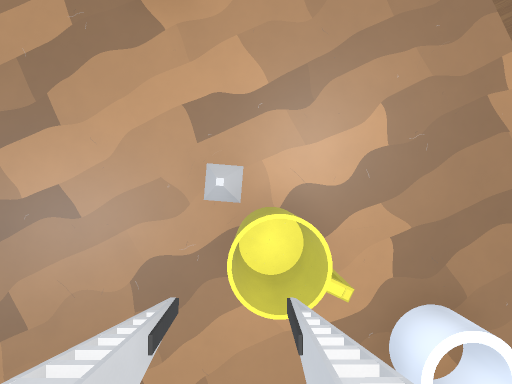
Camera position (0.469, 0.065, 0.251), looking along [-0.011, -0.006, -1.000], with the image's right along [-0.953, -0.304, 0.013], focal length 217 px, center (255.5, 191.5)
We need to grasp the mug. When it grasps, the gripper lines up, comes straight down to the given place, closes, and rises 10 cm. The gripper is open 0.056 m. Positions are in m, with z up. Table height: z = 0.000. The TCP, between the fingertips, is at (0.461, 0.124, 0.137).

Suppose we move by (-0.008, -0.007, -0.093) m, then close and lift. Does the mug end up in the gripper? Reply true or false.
true

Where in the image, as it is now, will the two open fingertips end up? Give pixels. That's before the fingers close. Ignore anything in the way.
(223, 249) and (282, 249)

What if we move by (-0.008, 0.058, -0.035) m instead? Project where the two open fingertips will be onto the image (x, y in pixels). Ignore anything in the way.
(181, 363) and (264, 363)

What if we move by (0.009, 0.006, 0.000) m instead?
(158, 311) and (266, 311)

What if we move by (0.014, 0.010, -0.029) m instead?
(168, 290) and (255, 290)
